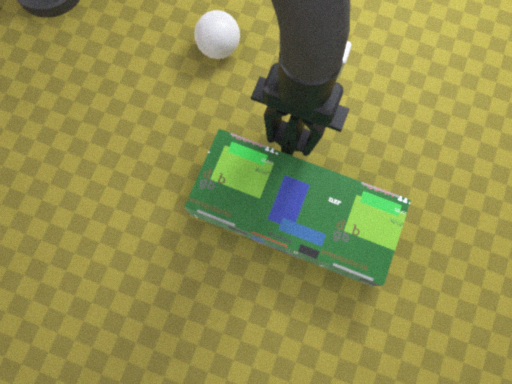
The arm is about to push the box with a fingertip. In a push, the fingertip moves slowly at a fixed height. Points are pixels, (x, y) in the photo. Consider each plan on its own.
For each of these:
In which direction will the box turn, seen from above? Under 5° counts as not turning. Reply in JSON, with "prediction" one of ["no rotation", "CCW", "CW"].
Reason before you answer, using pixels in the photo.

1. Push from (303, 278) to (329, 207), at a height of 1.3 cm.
Center of mass: (295, 208)
Looking along the push, its line passes 3.5 cm right of the center of mass.
Pushing on the right turns it counterclockwise.
Answer: {"prediction": "CCW"}

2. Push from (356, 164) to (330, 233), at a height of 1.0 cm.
Center of mass: (295, 208)
Looking along the push, its line passes 4.7 cm left of the center of mass.
Pushing on the left turns it clockwise.
Answer: {"prediction": "CW"}

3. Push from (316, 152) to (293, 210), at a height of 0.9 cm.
Center of mass: (295, 208)
Looking along the push, its line passes 0.1 cm right of the center of mass.
That leaves almost no lever to turn it.
Answer: {"prediction": "no rotation"}

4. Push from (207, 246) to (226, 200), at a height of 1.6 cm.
Center of mass: (295, 208)
Looking along the push, its line passes 7.6 cm left of the center of mass.
Pushing on the left turns it clockwise.
Answer: {"prediction": "CW"}

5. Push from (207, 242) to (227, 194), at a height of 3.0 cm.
Center of mass: (295, 208)
Looking along the push, its line passes 7.6 cm left of the center of mass.
Pushing on the left turns it clockwise.
Answer: {"prediction": "CW"}

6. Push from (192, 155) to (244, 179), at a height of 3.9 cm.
Center of mass: (295, 208)
Looking along the push, its line passes 0.1 cm left of the center of mass.
That leaves almost no lever to turn it.
Answer: {"prediction": "no rotation"}
